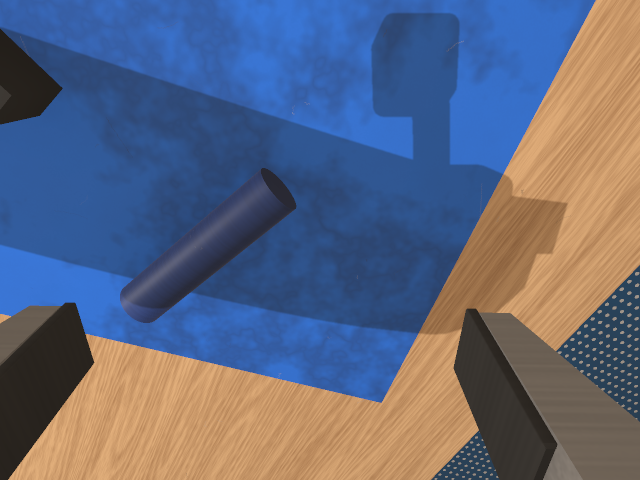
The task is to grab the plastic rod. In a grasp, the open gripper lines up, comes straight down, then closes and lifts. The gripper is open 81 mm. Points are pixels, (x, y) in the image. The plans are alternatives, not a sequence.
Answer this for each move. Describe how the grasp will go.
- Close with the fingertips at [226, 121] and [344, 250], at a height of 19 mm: It slips out of the fingers as they lift.
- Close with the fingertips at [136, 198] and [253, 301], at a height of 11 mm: It's held firmly, and lifts cleanly.
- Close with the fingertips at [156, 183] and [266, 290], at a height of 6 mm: It's held firmly, and lifts cleanly.
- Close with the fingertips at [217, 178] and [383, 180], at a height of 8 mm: A finger catches its edge, and pushes it aside.
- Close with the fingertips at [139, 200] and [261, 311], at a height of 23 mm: It slips out as the fingers close.
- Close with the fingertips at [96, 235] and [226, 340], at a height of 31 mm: The fingers miss it, and close on air.
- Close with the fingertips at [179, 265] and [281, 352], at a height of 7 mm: A finger hits the plastic rod on the way in.
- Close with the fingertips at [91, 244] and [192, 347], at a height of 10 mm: It's held firmly, and lifts cleanly.
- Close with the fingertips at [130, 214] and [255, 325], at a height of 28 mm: The fingers miss it, and close on air.
